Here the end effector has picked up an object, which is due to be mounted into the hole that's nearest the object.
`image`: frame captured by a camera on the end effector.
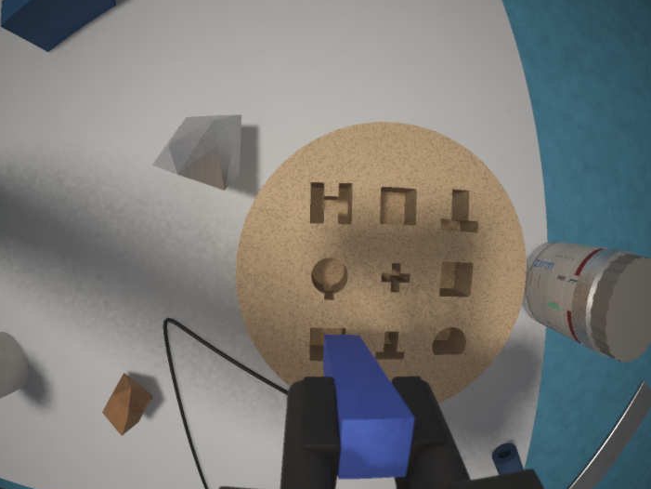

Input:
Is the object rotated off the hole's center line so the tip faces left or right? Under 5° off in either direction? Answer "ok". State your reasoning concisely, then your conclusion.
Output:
Tip at [341, 351]
50 mm back along its center line: [354, 388]
If it were straight, that would be at [349, 401]
The difference has a component of 5.9 px right
At about 2.83 px/mm, that's 5.9 / 2.83 = 2.1 mm
Its rear end leans asin(2.1 / 50) = 2° that way, so its tip points left
Final answer: ok
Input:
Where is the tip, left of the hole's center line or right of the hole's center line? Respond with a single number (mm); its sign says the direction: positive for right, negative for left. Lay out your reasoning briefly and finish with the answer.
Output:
Tip at [341, 351], hole at [327, 344]
Gap along the axis ≈ 12.9 mm
Pushed straight in, it lands at [339, 342]
Its miss has a component of 12.2 px right
Scale that way ≈ 1.91 px/mm
Offset = 12.2 / 1.91 = 6.4 mm
Final answer: 6.4
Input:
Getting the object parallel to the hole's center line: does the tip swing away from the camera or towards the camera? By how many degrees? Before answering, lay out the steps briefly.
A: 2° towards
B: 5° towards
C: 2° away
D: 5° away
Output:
If it were straight, the object would be seen about 21° from end-on
It's seen about 16° from end-on
Its rear end leans 21 - 16 = 5° towards the camera, so its tip points away from the camera
Final answer: B
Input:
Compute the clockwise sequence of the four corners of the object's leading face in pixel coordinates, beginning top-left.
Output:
[324, 334], [359, 334], [357, 368], [323, 368]
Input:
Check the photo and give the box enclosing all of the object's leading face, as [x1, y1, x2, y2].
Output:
[323, 334, 359, 368]
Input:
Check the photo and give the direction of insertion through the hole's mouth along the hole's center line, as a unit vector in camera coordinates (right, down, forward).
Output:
[0.02, -0.18, 0.98]
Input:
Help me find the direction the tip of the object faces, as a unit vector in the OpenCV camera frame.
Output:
[-0.01, -0.08, 1.00]
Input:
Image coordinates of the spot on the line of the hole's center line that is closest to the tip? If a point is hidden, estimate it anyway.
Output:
[328, 353]
